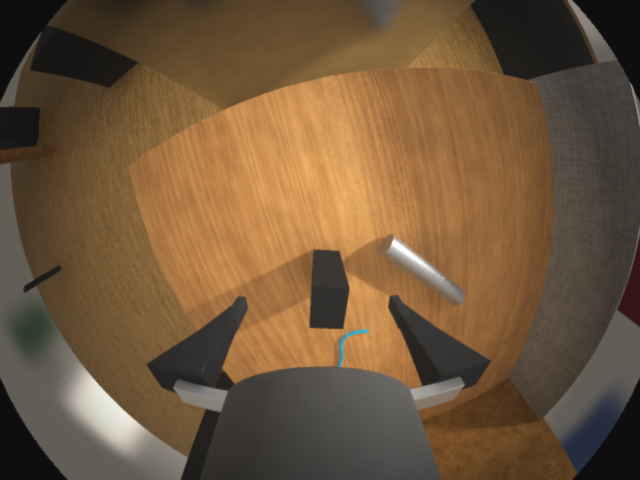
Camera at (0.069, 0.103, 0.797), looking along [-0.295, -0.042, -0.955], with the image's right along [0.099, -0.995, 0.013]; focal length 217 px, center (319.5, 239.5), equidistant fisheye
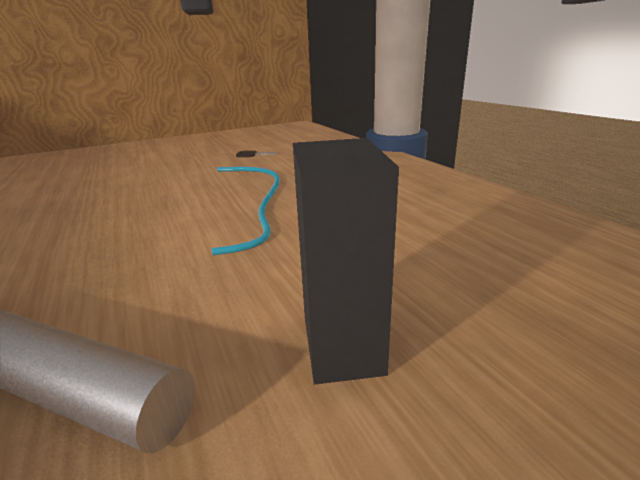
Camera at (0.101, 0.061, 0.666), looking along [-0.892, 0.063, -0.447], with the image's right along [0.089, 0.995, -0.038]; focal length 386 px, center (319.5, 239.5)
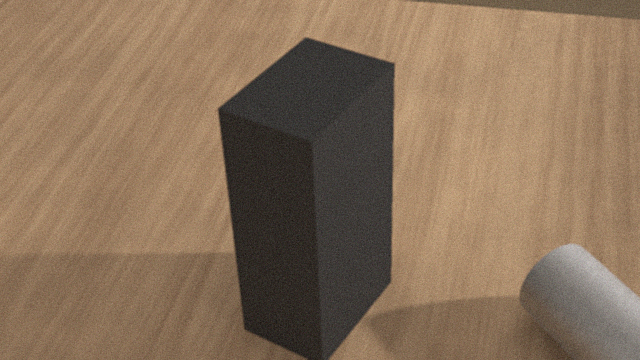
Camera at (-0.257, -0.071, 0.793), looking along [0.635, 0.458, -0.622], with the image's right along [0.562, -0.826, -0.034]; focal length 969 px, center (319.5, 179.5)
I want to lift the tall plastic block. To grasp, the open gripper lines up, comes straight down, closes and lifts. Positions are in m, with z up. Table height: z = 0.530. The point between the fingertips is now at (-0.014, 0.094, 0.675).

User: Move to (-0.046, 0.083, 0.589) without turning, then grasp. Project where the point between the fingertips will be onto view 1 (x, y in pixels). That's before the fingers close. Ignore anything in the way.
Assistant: (325, 284)

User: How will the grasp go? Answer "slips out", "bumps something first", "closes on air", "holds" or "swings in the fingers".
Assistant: holds

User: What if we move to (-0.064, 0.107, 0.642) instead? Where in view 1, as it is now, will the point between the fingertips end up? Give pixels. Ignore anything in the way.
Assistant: (299, 327)

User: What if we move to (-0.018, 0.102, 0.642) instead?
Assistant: (307, 285)

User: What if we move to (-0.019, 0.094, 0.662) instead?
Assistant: (317, 300)

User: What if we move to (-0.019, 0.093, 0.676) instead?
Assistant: (318, 311)
